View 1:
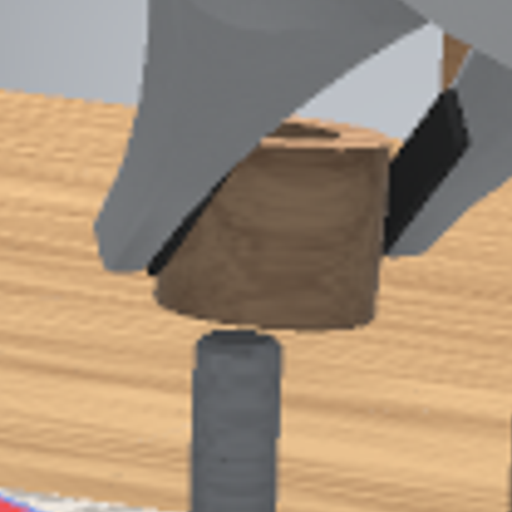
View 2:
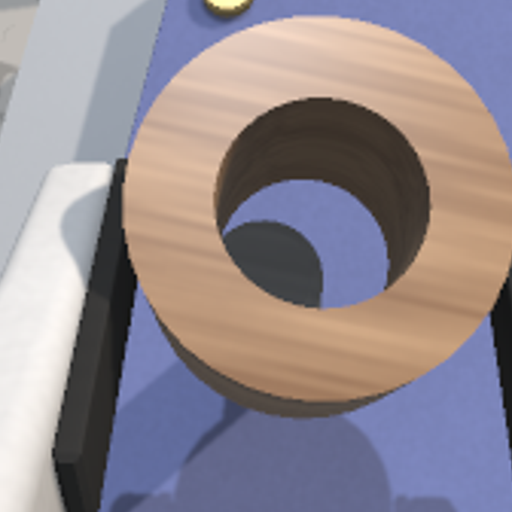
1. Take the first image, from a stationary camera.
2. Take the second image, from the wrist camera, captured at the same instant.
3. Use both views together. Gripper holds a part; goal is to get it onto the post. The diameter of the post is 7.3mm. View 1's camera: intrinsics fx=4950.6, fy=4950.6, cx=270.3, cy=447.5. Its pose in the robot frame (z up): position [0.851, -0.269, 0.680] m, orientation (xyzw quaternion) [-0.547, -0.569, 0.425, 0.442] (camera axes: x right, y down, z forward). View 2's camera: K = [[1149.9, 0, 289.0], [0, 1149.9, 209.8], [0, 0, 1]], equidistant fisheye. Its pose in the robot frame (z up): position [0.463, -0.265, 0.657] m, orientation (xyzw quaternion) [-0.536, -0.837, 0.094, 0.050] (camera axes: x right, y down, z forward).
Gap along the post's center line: 2 mm
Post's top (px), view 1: [238, 337]
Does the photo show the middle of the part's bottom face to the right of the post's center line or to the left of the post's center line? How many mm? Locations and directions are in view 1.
Right, 2 mm
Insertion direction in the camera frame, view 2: [0.02, 0.21, 0.98]
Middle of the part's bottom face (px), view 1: [264, 309]
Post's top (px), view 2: [262, 276]
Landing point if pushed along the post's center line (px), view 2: [303, 267]
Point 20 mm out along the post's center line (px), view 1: [247, 97]
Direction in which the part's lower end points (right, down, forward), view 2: [-0.05, 0.23, 0.97]
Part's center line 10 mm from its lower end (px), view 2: [315, 224]
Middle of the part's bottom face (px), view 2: [303, 262]
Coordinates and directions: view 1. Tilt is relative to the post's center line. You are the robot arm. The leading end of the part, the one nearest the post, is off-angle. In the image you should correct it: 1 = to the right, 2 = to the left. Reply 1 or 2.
1
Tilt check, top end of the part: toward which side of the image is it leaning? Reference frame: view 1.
Right
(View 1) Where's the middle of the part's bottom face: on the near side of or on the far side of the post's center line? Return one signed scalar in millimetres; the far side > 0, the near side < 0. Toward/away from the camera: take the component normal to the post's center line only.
2
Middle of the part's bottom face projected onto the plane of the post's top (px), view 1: [263, 334]
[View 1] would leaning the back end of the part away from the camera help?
no
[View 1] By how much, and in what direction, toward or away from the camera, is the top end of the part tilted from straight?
3° away from the camera
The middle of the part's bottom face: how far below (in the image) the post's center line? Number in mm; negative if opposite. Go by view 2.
-1
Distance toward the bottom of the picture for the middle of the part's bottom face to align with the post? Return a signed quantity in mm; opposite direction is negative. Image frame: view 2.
1
